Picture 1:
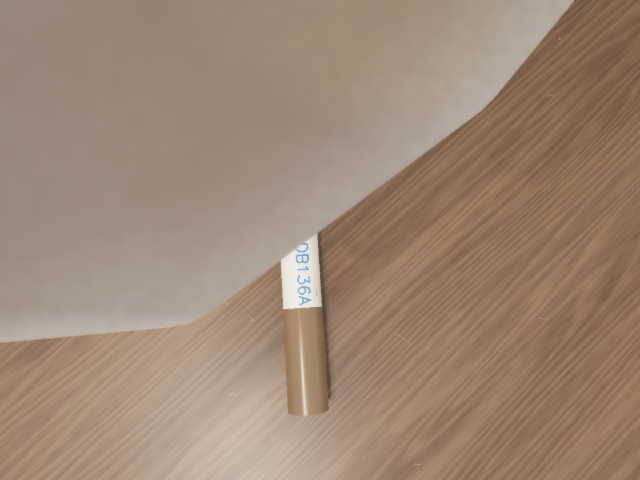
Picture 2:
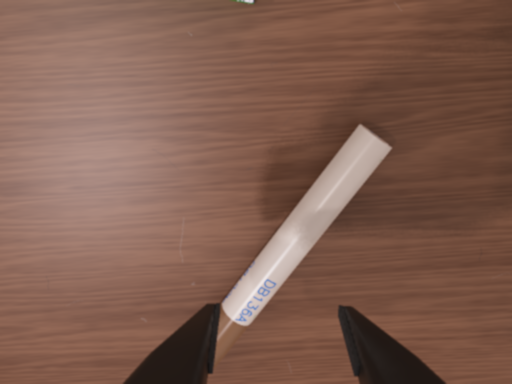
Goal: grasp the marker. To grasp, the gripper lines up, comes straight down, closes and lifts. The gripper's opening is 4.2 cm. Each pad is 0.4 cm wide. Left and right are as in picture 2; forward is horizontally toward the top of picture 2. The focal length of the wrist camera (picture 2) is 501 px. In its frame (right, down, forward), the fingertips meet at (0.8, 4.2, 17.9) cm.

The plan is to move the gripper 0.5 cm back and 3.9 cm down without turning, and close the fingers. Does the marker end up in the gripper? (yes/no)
no
